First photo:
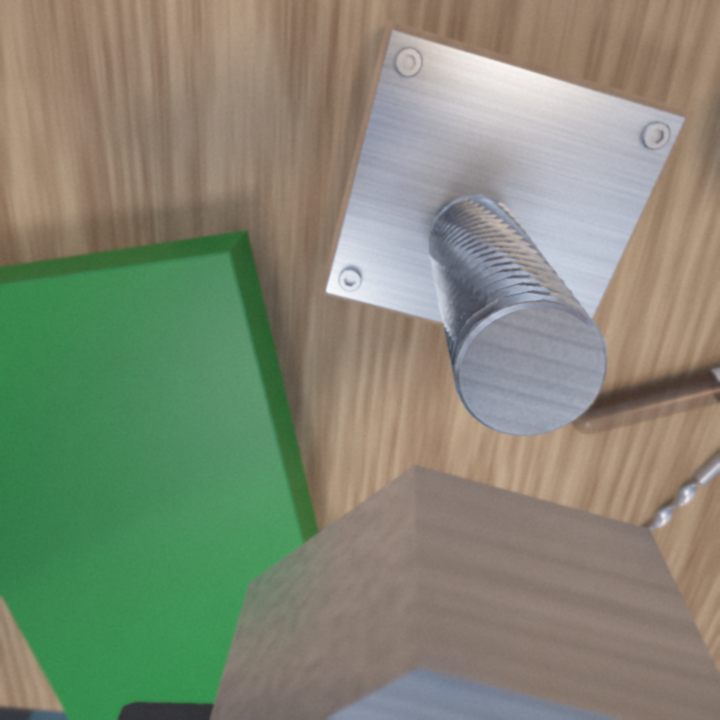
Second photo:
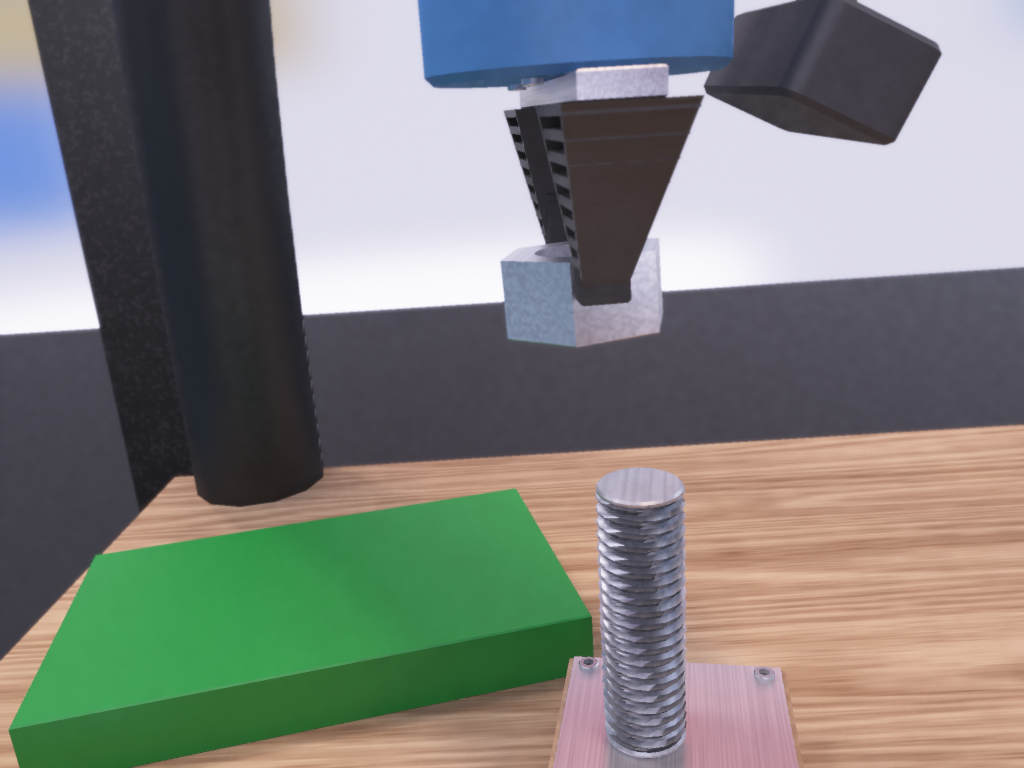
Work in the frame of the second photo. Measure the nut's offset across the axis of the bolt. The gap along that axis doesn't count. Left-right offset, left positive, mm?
12 mm
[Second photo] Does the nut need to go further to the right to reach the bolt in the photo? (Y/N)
Y
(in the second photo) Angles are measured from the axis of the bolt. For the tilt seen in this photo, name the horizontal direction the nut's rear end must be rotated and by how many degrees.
Right, 2°
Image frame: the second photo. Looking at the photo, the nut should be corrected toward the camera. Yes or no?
Yes
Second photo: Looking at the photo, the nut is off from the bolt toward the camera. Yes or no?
No
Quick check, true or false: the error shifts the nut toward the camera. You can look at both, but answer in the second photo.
False
